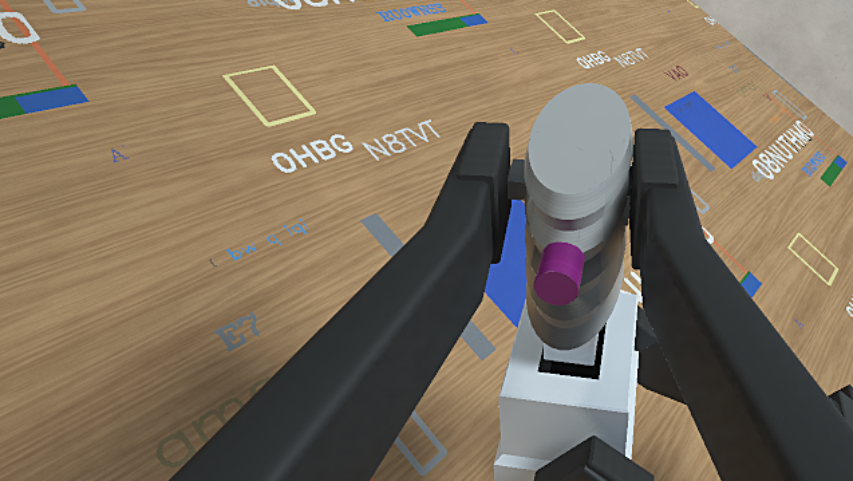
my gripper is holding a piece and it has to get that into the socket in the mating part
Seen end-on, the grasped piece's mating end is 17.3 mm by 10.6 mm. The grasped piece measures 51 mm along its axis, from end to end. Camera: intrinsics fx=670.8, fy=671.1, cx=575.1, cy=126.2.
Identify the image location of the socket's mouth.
(574, 339)

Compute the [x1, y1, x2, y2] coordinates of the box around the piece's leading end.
[545, 302, 601, 365]

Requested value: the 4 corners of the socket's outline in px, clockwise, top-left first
(552, 304), (607, 310), (599, 379), (537, 371)

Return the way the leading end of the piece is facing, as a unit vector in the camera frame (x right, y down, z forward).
[-0.03, 0.87, 0.50]

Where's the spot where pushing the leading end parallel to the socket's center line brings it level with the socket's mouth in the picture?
(574, 343)

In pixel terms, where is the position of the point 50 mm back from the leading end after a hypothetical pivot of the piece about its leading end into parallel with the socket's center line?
(580, 135)

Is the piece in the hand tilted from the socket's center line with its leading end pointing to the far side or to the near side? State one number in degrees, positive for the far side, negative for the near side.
0

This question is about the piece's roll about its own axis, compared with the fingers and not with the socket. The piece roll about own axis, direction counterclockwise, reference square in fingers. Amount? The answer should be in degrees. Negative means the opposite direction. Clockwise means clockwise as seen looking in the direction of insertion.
-6

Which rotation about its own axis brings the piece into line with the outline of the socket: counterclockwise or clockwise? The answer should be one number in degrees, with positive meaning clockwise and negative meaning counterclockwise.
0

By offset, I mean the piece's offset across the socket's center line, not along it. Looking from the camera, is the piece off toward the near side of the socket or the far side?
Near side
